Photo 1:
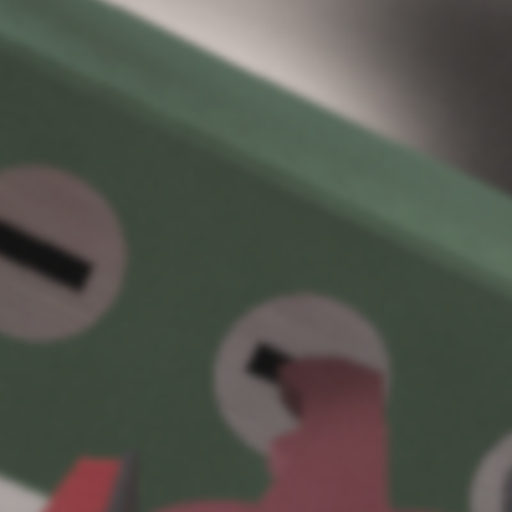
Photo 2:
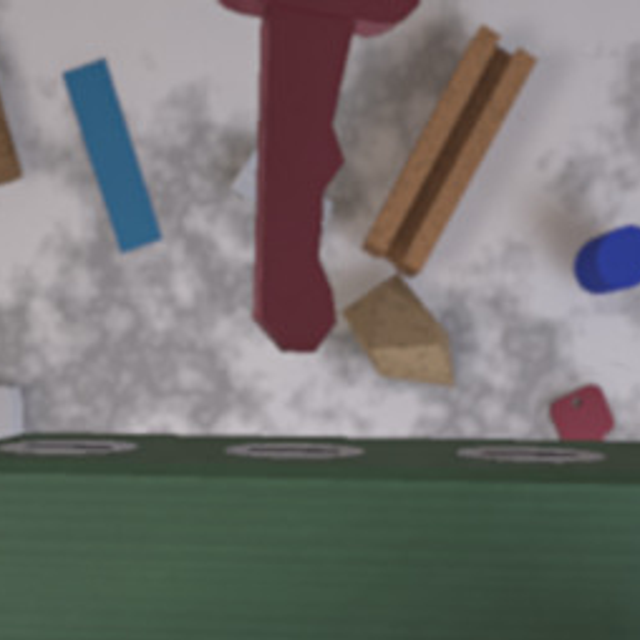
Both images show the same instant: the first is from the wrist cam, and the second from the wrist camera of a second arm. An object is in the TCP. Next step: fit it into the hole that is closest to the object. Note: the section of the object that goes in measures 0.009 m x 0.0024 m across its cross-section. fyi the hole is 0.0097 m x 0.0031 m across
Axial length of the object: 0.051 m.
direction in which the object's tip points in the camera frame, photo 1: [0.09, -0.41, 0.91]
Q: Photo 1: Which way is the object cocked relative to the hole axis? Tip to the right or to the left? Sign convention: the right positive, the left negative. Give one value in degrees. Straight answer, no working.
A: 2
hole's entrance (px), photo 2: (294, 450)
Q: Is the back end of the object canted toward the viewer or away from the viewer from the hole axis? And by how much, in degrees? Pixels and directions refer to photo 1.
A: away, 2°
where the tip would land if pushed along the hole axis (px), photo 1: (322, 330)
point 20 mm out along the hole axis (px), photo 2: (298, 250)
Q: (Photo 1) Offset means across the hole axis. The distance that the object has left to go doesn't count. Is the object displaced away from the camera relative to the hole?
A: No
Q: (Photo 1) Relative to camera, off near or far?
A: Near
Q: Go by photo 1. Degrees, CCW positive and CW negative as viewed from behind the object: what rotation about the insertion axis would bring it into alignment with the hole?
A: -24°
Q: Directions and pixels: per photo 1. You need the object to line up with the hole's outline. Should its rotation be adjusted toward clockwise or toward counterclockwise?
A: It should be adjusted toward clockwise.
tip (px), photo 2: (298, 352)
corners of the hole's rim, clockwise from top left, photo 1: (259, 340), (361, 388), (344, 418), (243, 370)
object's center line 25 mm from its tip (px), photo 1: (318, 503)
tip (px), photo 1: (325, 369)
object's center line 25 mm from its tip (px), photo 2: (309, 70)
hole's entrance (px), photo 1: (302, 379)
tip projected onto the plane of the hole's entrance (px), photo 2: (296, 455)
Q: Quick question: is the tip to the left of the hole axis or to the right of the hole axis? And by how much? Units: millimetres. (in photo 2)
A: right, 0.2 mm
